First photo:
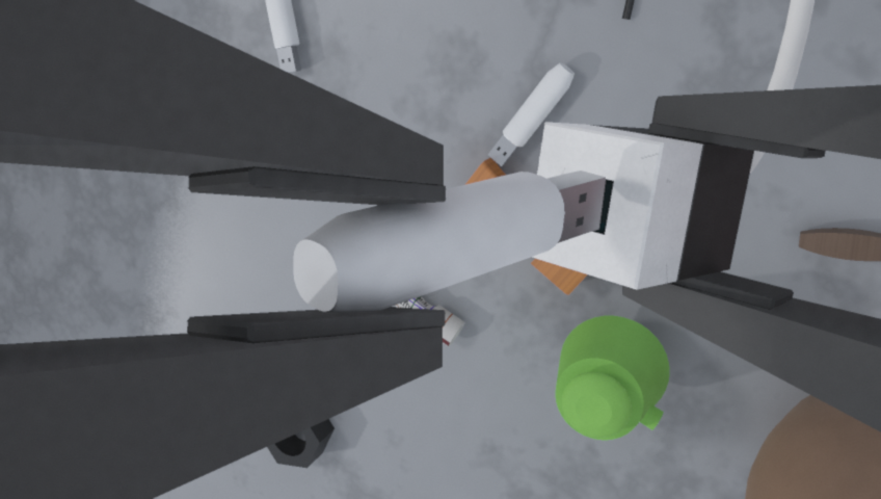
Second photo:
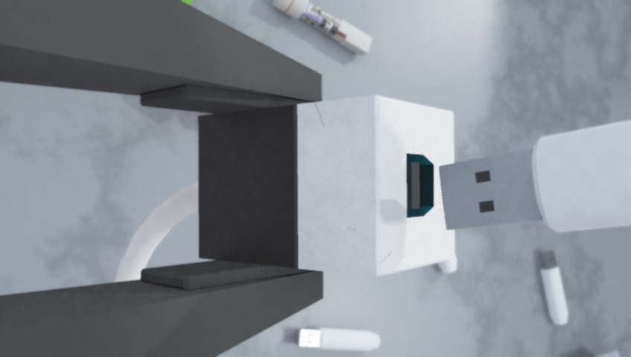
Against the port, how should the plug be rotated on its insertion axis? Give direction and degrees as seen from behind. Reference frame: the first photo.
Anticlockwise 2.6°
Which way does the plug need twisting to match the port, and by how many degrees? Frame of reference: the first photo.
Counterclockwise, 2.6°
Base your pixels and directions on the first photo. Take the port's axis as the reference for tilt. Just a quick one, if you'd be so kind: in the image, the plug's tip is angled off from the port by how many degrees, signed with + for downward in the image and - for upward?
-7.9°
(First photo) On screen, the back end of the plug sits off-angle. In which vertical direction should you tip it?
Up
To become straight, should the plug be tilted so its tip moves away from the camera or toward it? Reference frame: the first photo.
It should be tilted so its tip moves away from the camera.
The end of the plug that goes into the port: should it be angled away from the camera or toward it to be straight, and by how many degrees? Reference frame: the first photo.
Away from the camera, 1.6°
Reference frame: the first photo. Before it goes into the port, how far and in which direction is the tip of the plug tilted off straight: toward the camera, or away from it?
1.6° toward the camera
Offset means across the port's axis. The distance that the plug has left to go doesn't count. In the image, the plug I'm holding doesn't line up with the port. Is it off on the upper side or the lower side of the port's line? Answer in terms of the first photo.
upper
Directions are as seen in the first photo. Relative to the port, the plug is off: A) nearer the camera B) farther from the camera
A
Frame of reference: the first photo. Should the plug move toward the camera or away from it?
away
